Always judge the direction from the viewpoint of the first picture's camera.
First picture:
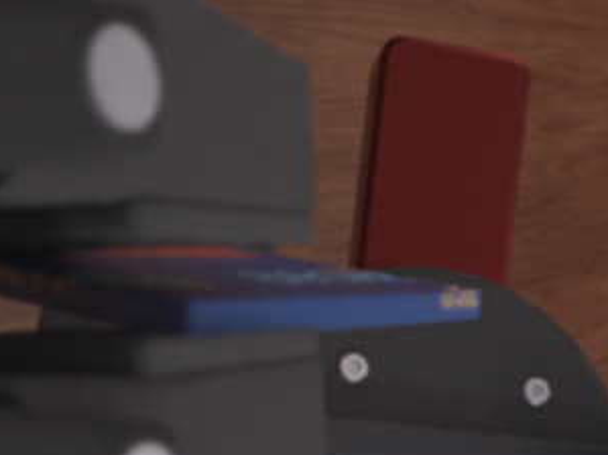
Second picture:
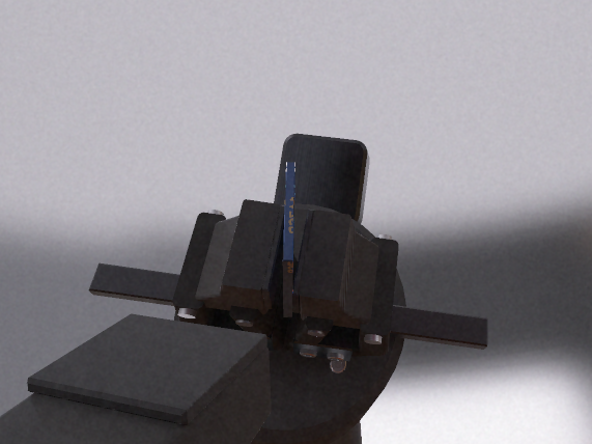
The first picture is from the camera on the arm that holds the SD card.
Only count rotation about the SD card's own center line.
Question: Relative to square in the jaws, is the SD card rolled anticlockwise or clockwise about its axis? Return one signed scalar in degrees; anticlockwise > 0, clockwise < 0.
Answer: -10
